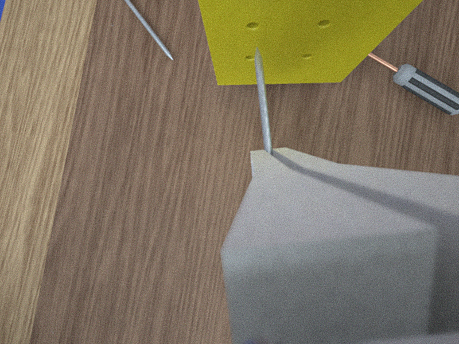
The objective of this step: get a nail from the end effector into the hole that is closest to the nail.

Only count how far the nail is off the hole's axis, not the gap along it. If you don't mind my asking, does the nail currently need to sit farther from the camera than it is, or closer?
closer
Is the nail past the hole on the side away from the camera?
Yes
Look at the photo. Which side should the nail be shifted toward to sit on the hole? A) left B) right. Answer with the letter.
A
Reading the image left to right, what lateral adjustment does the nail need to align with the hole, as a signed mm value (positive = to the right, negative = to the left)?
-1.8 mm
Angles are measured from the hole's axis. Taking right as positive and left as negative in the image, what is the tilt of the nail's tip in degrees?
-5°
